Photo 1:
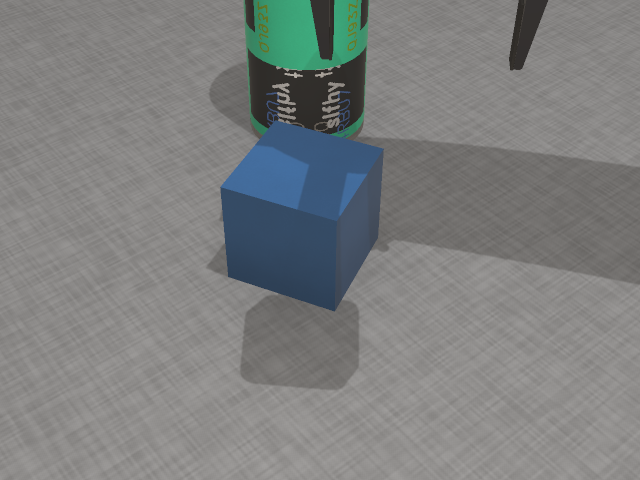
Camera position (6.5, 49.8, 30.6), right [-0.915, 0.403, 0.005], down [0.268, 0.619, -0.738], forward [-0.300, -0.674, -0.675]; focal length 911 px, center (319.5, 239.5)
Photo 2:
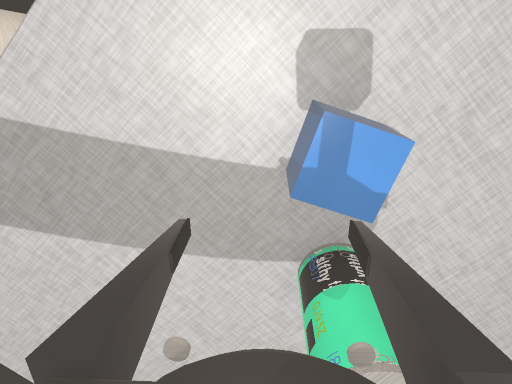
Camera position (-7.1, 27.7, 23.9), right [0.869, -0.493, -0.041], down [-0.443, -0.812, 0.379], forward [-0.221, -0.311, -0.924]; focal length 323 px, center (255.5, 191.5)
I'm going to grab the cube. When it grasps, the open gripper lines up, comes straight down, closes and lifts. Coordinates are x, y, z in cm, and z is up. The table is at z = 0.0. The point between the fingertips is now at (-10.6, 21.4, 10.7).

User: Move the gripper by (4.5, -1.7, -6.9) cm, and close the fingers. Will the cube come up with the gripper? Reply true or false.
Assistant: true

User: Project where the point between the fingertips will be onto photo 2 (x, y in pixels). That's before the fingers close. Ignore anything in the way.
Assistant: (342, 167)

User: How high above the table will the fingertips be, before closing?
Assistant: 3.8 cm
